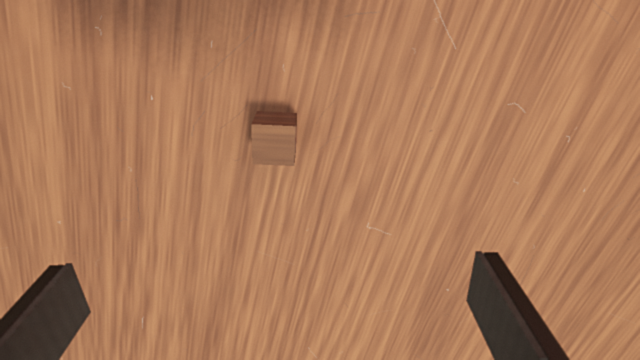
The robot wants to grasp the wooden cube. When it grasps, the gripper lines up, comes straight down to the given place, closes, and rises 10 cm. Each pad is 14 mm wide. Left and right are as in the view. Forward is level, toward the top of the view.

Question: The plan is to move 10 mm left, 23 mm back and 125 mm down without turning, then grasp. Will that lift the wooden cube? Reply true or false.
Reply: true
